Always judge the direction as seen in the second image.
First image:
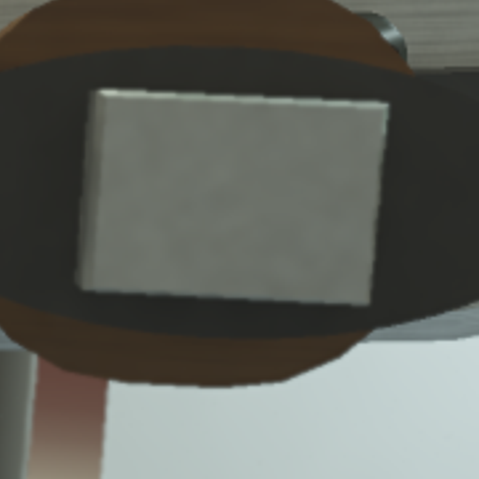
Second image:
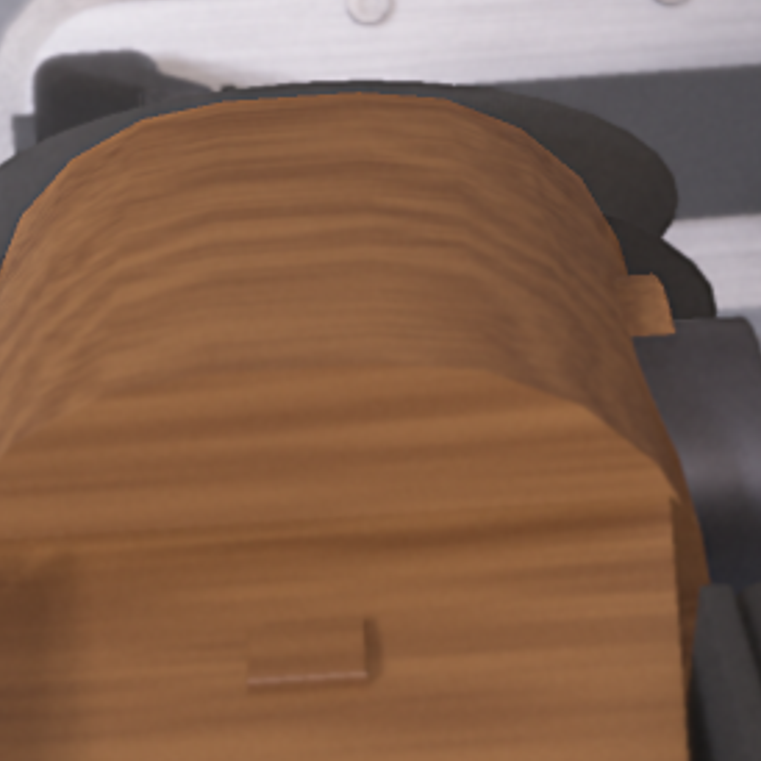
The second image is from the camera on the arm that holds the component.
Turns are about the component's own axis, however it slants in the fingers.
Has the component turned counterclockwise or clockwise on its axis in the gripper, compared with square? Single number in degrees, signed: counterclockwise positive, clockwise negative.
4
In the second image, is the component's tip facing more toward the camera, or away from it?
away
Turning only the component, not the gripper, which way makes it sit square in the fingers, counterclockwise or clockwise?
clockwise
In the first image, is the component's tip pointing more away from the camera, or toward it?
toward
